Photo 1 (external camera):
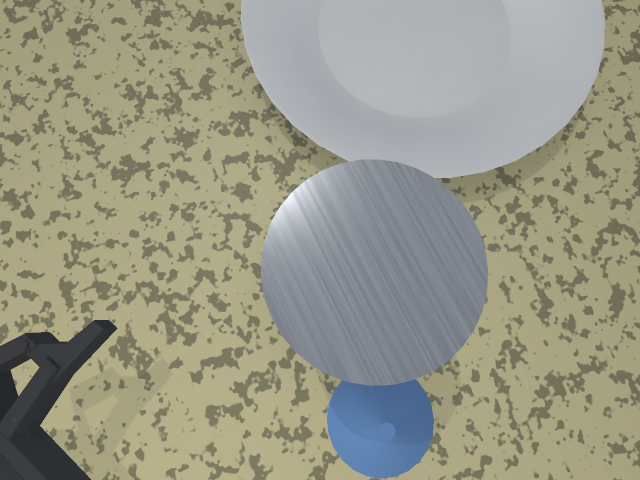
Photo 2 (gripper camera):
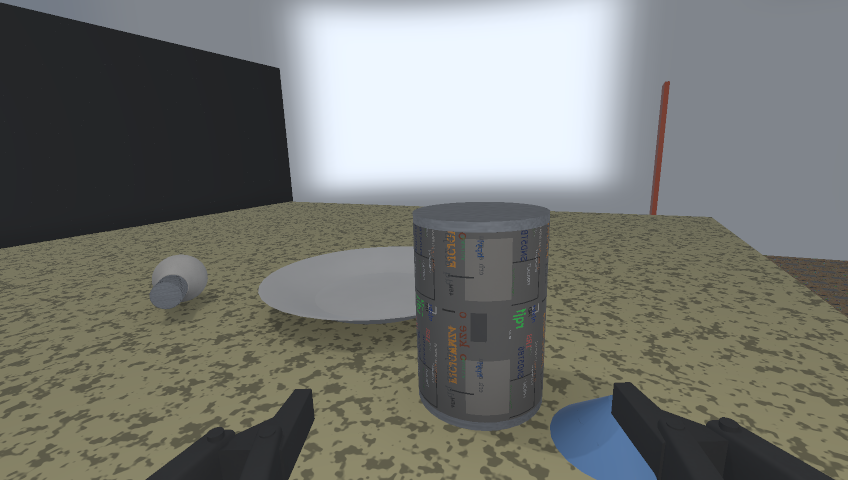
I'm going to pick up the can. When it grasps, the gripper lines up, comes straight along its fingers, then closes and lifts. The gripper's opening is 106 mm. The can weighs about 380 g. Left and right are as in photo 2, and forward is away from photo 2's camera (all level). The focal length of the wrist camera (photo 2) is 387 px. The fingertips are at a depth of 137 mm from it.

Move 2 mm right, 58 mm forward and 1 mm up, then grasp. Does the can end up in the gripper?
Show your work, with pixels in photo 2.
Open fingertips: (350, 329) and (562, 324)
Their height above the table: 56 mm
Way in: clear.
The fingers overlap it by 5 mm from their tips.
They only catch its edge, so the first finger pushes it aside.
Answer: No.

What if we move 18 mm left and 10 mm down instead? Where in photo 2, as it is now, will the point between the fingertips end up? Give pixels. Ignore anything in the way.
(411, 428)

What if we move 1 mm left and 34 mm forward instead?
(452, 352)
